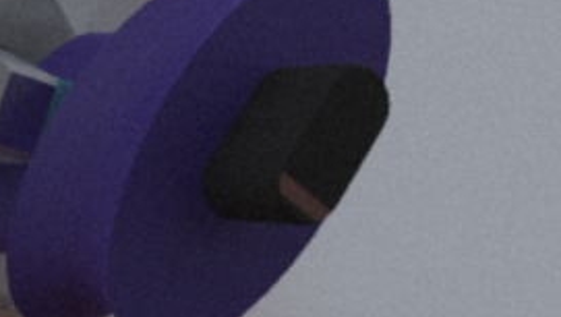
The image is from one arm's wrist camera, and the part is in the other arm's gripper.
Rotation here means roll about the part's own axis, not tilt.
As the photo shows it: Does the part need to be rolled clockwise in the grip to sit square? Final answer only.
No
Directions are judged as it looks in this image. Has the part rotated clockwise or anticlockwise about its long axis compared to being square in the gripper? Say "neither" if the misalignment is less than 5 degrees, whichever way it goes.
Clockwise
